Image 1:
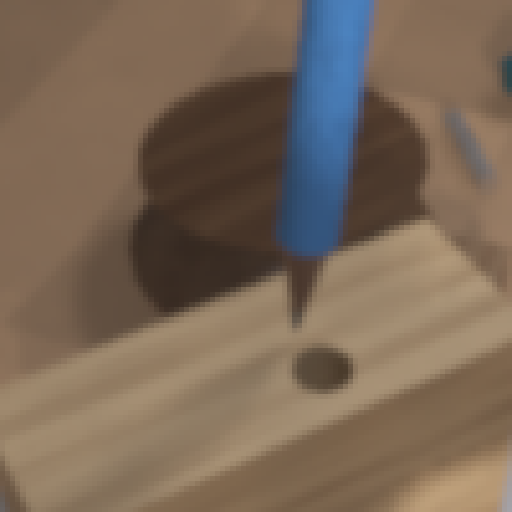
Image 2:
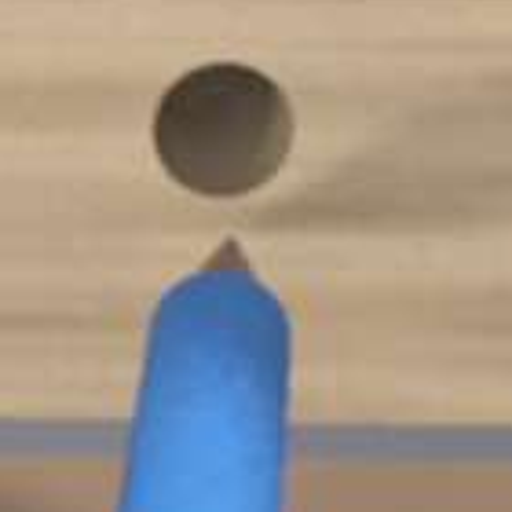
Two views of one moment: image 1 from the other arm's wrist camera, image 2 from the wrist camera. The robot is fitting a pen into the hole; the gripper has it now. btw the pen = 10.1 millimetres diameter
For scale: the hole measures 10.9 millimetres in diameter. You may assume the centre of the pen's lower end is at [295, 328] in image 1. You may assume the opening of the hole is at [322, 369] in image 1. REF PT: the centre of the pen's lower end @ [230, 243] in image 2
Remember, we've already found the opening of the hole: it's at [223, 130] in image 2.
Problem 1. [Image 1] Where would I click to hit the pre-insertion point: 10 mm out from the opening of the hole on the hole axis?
[323, 328]
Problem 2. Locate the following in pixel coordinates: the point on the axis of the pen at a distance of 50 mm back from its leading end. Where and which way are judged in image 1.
[329, 71]
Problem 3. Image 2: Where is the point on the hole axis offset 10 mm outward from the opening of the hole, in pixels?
[236, 168]
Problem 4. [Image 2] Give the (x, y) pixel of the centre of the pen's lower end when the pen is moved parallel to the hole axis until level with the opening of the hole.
[227, 232]
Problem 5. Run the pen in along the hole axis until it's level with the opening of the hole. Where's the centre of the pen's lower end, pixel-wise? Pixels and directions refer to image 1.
[295, 340]
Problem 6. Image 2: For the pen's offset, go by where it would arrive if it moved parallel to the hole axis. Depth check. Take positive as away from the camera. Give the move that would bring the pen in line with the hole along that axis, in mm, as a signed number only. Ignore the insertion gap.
-8
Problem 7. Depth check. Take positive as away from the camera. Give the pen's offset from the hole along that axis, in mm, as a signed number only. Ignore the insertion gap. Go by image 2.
+8
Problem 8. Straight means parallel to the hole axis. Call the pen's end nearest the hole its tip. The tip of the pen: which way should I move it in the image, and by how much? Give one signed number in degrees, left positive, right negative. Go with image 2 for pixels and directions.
8°
